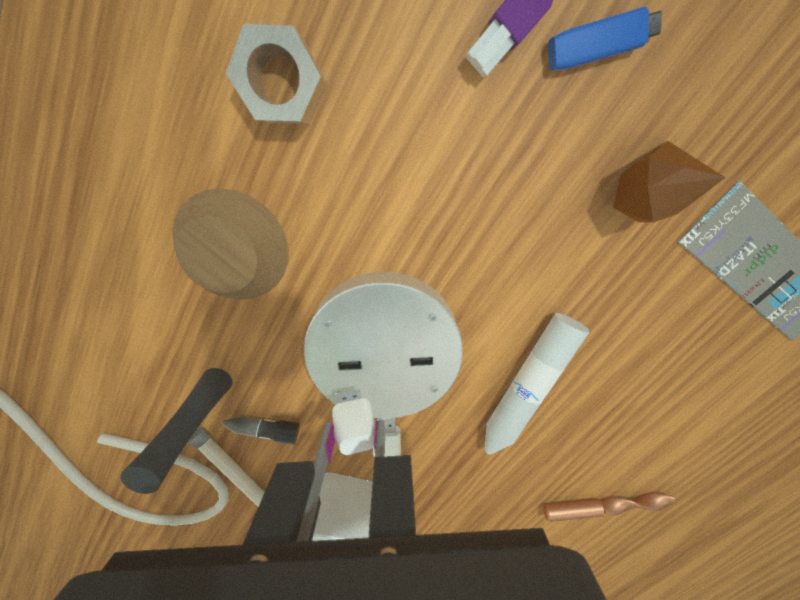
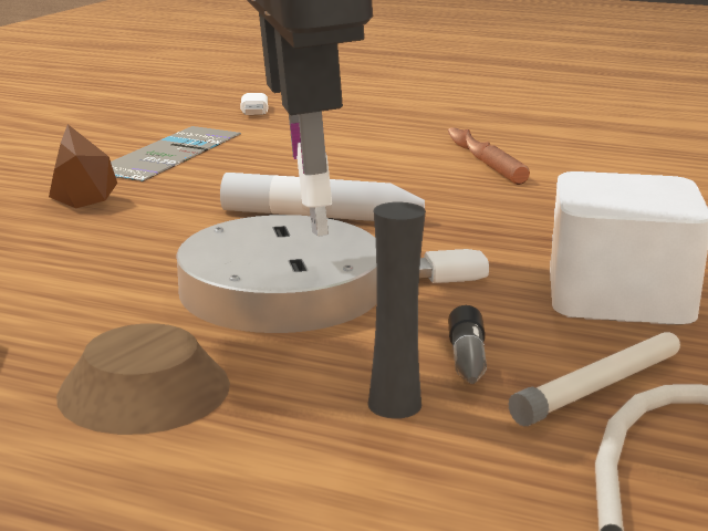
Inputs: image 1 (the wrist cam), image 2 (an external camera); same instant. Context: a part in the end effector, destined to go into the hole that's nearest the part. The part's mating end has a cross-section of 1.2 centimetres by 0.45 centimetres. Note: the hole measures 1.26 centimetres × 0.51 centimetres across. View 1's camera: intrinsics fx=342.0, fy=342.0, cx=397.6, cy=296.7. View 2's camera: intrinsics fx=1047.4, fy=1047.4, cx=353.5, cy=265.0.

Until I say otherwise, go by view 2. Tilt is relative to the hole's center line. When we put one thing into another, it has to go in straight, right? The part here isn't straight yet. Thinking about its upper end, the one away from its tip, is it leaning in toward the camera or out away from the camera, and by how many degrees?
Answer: Out away from the camera, 12 degrees.

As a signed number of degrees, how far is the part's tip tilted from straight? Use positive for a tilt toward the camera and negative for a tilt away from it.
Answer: +12°

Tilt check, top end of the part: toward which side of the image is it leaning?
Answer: Left

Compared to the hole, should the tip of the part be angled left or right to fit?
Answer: Left.

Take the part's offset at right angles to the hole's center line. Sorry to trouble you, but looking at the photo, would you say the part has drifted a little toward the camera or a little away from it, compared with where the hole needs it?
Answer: away

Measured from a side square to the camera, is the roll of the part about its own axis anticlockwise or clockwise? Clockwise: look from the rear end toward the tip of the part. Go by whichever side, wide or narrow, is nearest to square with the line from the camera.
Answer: anticlockwise
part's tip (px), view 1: [349, 394]
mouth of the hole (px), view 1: [349, 365]
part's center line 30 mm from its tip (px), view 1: [356, 433]
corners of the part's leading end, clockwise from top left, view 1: [336, 393], [359, 388], [360, 395], [338, 400]
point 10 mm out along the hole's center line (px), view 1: [347, 376]
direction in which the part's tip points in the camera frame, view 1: [-0.24, -0.32, 0.92]
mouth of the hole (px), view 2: [297, 265]
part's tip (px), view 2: [320, 234]
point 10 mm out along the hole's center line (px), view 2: [297, 242]
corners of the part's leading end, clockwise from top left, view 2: [312, 232], [322, 231], [328, 235], [317, 236]
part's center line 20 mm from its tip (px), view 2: [315, 184]
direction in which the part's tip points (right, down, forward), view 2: [0.10, 0.98, 0.18]
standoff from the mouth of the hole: 12.9 mm
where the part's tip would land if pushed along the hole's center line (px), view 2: [320, 263]
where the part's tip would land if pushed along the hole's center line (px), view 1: [351, 379]

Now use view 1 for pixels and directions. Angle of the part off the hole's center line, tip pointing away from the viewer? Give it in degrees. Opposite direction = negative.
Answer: 7
